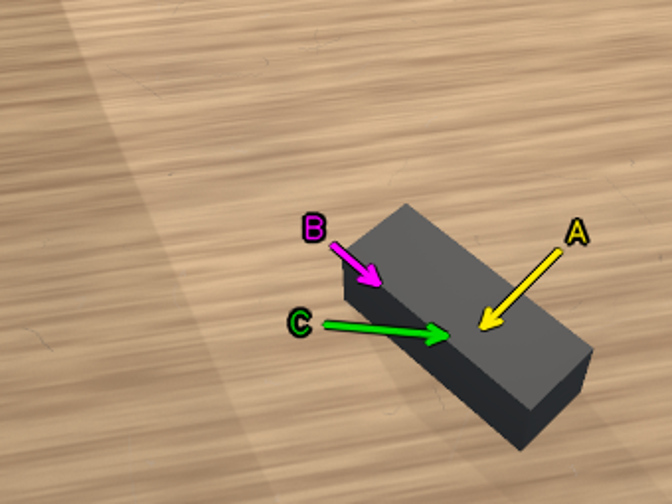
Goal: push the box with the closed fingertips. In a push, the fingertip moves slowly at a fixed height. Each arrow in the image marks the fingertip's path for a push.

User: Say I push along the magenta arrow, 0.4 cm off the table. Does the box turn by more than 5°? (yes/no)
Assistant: no
